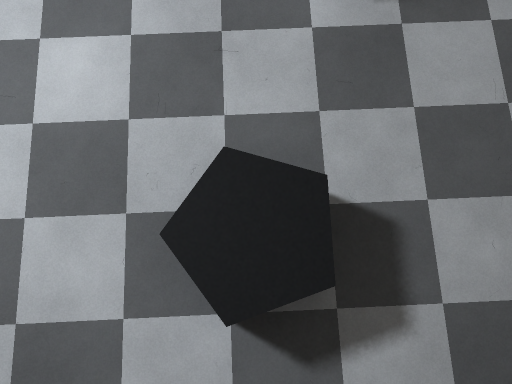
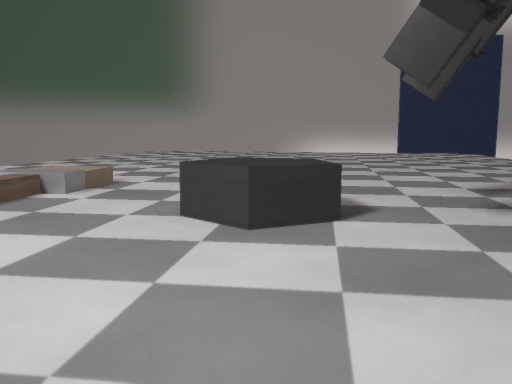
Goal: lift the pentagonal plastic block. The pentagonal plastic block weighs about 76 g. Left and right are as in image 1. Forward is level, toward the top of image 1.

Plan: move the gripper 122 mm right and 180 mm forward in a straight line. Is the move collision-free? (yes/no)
yes
